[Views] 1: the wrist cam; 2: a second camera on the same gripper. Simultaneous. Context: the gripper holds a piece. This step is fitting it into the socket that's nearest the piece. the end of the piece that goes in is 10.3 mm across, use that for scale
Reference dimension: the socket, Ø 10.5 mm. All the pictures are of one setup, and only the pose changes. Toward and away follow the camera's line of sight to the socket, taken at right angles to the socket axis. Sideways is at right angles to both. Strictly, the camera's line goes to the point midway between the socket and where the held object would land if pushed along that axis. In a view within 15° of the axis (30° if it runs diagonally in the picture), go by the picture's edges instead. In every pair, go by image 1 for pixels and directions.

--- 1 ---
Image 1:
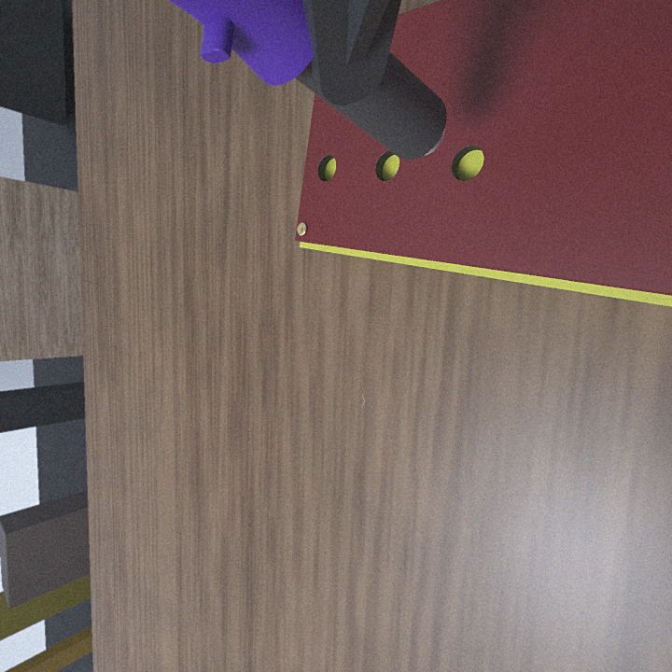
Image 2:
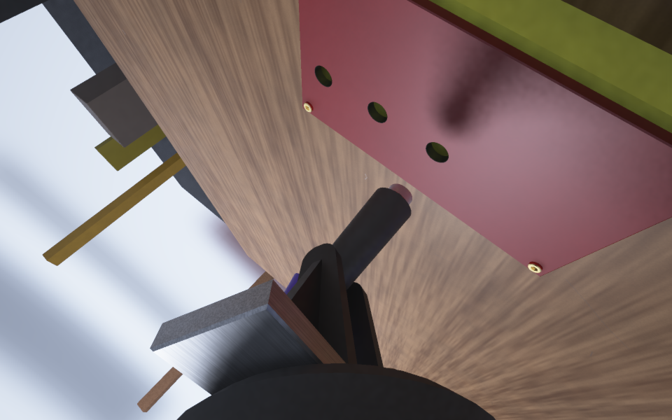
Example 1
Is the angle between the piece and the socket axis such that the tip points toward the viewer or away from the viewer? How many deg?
0.0°

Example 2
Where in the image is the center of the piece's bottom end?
x=427, y=136

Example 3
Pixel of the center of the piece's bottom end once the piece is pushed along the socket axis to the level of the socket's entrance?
x=467, y=163

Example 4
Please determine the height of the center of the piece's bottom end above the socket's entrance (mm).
26.1

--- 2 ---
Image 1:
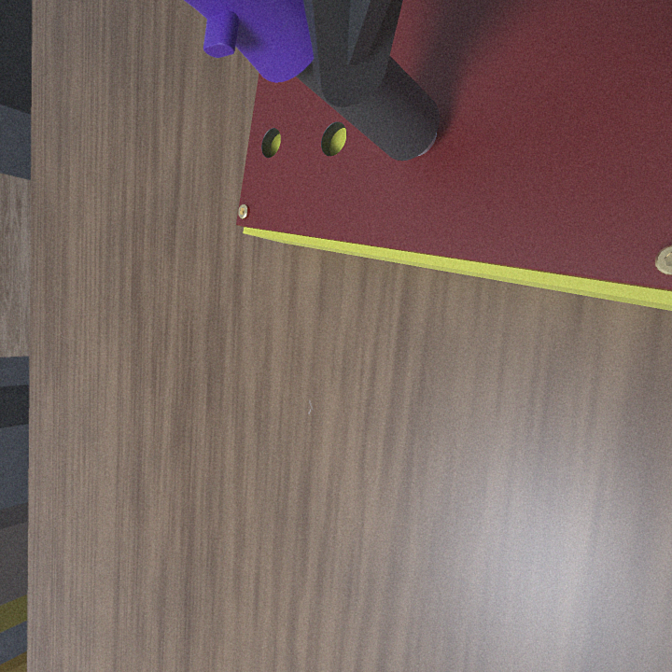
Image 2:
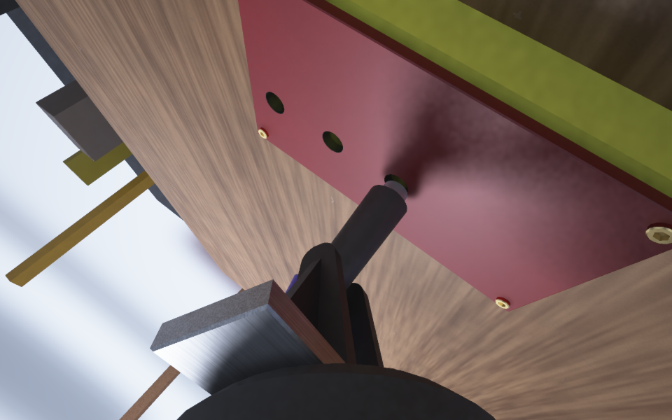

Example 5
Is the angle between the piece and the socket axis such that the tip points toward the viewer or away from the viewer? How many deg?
1.5° away

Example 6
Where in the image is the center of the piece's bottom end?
x=419, y=137

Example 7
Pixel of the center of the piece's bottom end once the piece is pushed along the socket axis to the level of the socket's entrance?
x=421, y=138

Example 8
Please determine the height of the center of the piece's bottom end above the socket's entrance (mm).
0.9

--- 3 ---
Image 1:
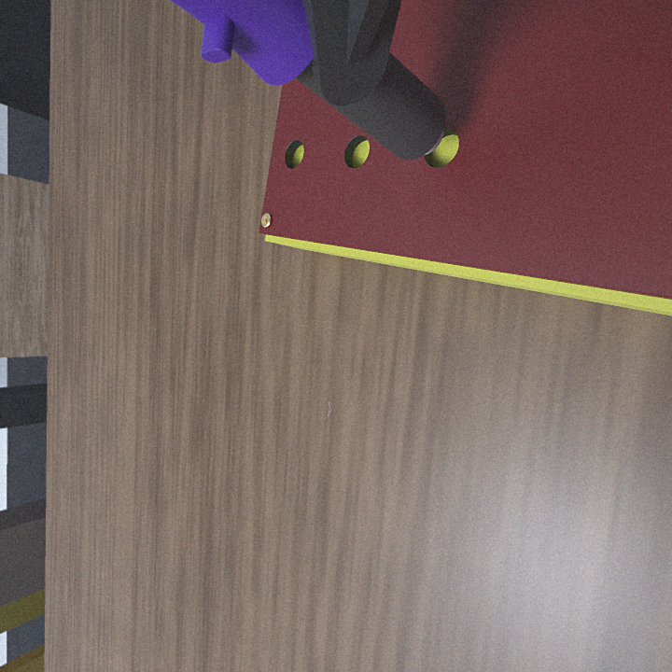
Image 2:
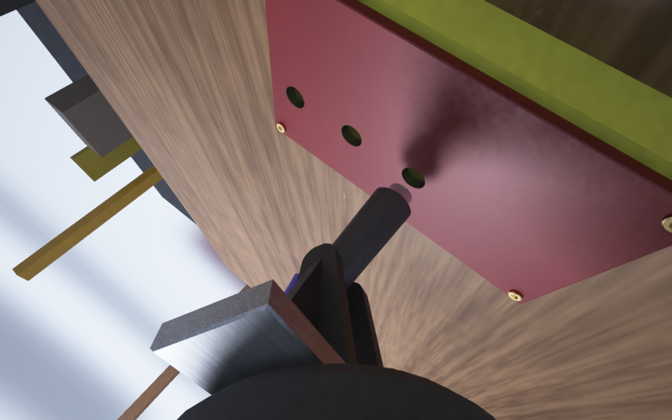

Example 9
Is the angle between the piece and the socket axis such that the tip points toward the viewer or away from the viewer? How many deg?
0.3° away

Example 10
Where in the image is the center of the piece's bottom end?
x=426, y=136

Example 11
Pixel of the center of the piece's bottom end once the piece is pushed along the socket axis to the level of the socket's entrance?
x=441, y=148

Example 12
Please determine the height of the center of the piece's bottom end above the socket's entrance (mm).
9.1
